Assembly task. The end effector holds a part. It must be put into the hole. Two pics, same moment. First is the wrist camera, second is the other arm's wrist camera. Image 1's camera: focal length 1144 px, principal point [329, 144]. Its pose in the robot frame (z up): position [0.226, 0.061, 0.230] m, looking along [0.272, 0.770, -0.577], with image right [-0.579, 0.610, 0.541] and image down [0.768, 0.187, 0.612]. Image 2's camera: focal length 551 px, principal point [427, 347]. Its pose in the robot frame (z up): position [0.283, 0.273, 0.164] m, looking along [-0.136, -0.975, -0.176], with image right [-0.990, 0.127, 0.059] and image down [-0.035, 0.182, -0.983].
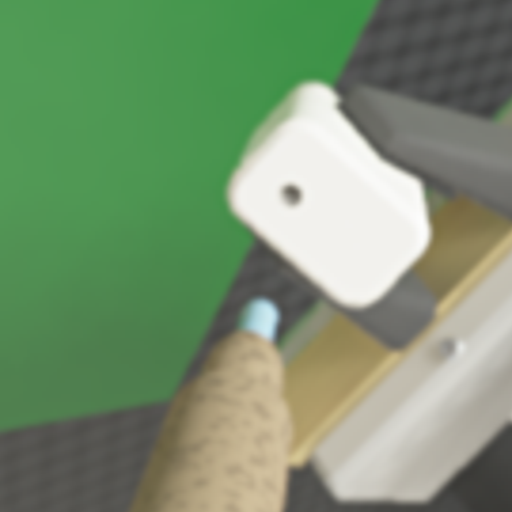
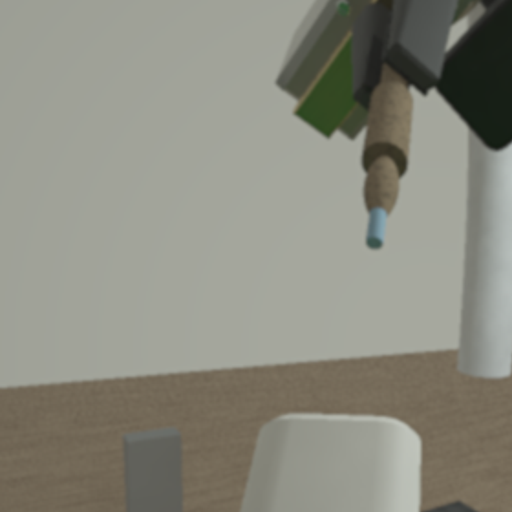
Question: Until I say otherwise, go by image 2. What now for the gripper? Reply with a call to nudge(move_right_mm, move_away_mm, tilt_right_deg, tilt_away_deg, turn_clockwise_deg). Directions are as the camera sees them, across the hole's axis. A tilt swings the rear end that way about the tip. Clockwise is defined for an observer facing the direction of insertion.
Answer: nudge(0.1, -0.1, 0, 0, 0)
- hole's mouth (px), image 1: [291, 195]
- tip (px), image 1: [258, 315]
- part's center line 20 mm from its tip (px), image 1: [238, 392]
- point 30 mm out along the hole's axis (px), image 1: [275, 255]
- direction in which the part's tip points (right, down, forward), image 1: [0.03, -0.21, 0.98]
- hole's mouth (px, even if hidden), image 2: [344, 484]
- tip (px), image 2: [374, 243]
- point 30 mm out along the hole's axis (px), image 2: [364, 326]
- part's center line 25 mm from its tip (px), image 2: [383, 169]
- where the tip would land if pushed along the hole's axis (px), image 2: [343, 484]
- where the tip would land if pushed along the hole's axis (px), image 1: [290, 195]
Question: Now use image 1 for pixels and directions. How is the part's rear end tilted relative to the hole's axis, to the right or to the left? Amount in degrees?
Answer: 0 degrees
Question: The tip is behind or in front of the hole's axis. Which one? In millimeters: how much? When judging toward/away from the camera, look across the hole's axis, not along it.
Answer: 0 mm
